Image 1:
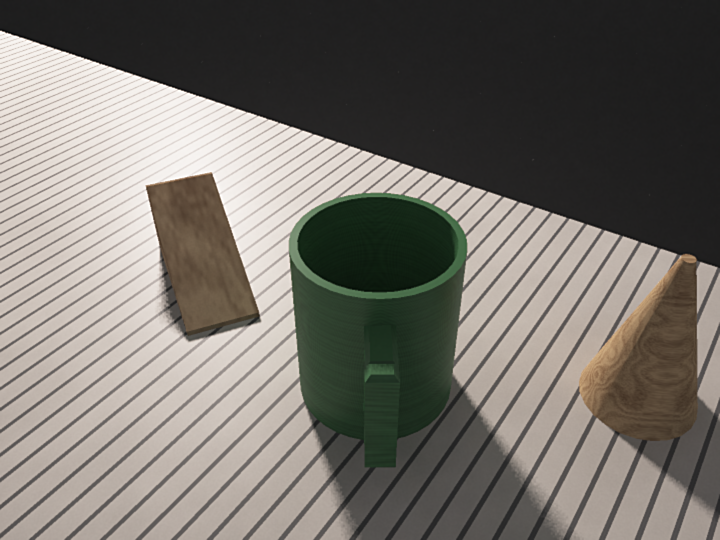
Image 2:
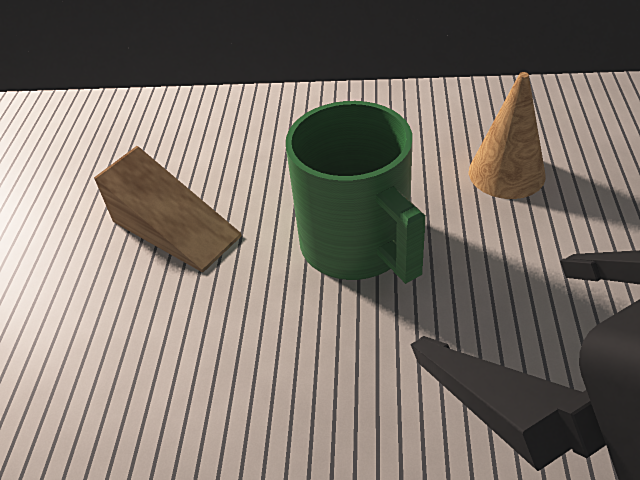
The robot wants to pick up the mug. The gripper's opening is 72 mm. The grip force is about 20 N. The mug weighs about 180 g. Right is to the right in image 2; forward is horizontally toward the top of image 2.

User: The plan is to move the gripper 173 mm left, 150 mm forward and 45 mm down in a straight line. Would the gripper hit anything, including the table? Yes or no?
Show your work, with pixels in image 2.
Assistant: Path of the gripper's tip: [497, 305] to [171, 173]
Height above the table: 89 mm to 43 mm
After 87 mm, a finger hits the mug at [407, 219].
Answer: Yes
